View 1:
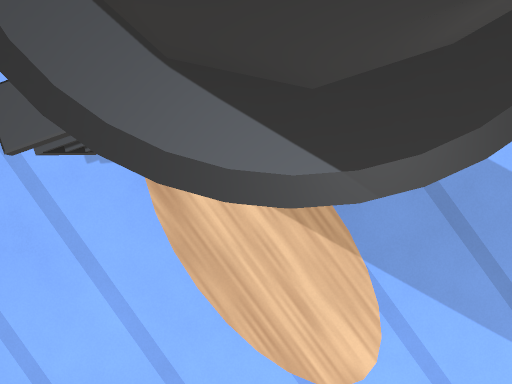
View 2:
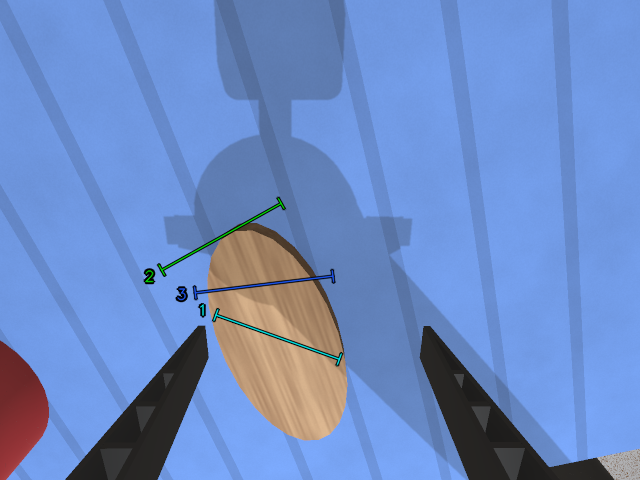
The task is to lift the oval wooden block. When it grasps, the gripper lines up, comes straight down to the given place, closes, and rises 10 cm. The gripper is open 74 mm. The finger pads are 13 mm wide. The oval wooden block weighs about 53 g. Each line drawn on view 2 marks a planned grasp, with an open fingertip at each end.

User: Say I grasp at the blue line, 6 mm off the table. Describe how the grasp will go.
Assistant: It's held firmly, and lifts cleanly.
